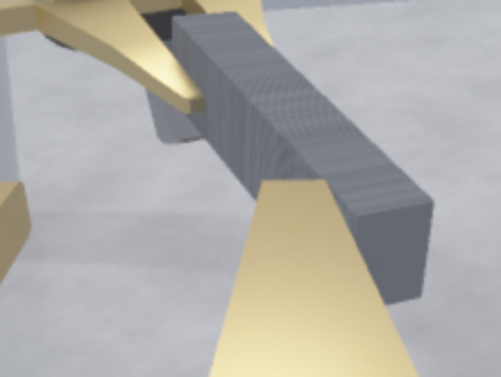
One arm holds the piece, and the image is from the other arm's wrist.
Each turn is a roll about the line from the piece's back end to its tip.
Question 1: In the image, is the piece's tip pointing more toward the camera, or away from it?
Toward

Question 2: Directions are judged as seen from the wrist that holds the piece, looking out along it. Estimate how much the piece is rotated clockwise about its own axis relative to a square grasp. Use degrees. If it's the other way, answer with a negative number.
-4
